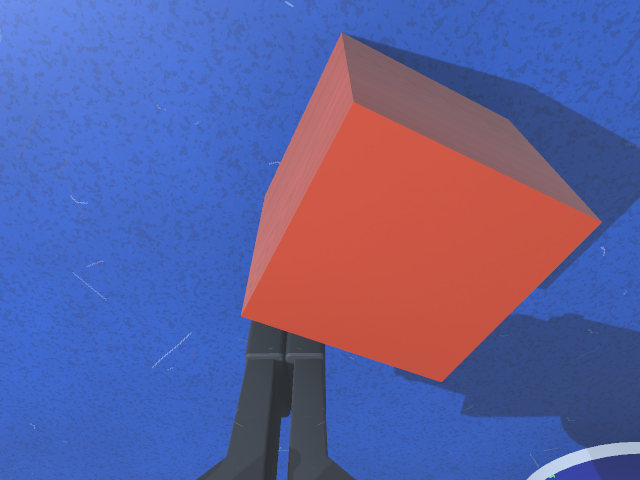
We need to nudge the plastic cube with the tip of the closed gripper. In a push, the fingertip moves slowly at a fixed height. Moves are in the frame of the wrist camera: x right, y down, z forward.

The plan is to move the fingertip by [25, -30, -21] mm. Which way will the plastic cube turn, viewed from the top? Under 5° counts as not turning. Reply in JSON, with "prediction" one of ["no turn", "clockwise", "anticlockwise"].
{"prediction": "anticlockwise"}

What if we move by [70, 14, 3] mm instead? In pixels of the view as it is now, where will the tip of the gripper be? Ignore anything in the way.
[526, 365]

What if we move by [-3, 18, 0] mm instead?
[281, 379]
